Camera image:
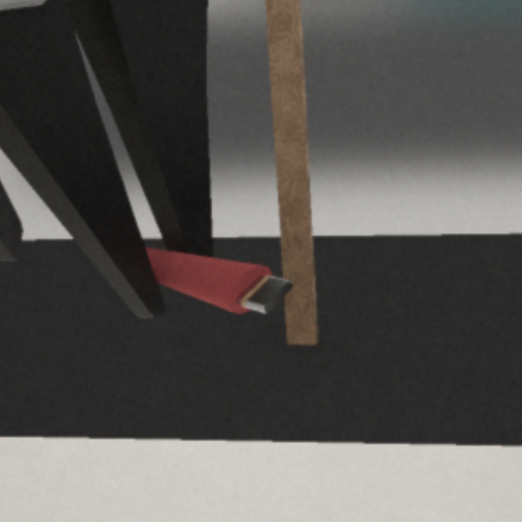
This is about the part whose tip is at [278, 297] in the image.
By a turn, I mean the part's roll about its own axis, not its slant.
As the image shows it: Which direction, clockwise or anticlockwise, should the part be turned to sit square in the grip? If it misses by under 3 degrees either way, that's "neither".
clockwise
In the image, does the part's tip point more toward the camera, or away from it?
toward
